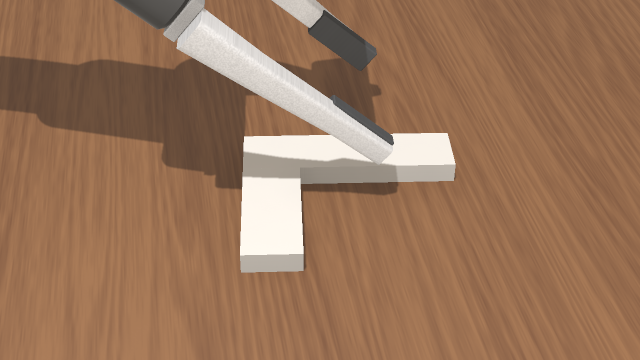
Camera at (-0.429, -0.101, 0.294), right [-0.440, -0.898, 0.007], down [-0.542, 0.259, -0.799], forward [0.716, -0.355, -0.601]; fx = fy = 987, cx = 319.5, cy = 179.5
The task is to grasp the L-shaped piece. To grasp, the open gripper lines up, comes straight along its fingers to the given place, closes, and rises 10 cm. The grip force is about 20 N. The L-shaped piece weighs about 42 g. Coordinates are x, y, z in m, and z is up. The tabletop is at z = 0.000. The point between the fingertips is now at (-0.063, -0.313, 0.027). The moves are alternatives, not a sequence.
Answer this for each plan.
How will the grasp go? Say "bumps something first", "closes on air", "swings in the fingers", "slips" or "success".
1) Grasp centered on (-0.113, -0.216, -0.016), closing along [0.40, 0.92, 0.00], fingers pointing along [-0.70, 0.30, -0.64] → bumps something first
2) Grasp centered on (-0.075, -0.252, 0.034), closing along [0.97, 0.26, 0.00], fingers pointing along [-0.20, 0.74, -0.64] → closes on air
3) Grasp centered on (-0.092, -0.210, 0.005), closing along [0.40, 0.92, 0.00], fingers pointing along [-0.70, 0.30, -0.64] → bumps something first
